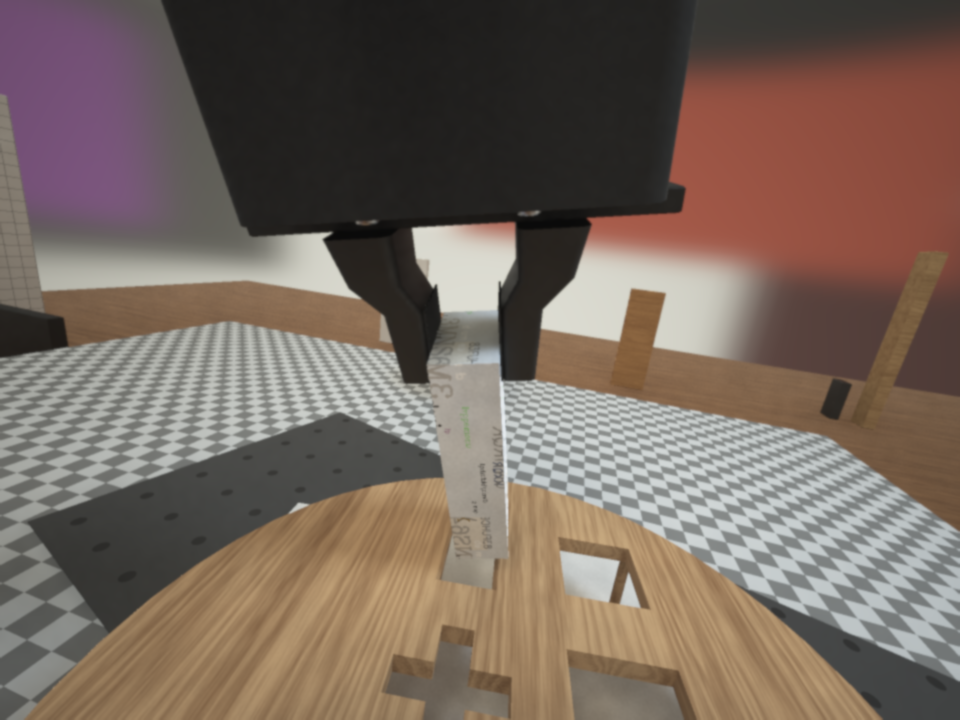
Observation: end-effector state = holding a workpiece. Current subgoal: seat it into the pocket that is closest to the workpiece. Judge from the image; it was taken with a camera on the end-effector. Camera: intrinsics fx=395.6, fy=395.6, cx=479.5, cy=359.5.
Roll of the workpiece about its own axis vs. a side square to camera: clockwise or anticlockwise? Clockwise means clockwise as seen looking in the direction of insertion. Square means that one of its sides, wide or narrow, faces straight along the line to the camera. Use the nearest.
clockwise

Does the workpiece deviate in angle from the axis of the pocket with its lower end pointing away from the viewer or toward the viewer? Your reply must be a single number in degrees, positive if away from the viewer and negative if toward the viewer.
15

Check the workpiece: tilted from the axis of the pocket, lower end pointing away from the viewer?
yes

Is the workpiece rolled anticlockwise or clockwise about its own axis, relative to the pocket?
anticlockwise

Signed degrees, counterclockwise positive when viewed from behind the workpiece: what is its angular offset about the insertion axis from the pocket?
+3

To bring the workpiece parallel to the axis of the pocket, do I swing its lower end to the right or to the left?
left

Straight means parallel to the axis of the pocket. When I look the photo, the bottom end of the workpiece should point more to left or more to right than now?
left
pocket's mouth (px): (472, 547)
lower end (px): (484, 517)
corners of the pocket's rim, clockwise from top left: (455, 515), (498, 522), (492, 586), (439, 577)
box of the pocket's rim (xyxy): [439, 515, 498, 586]
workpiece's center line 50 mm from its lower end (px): (475, 418)
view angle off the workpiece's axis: 38°
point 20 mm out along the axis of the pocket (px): (477, 504)
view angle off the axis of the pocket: 49°
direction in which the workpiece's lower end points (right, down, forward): [0.06, 0.87, 0.50]
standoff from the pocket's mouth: 13.7 mm
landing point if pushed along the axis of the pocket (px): (480, 546)
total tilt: 18°
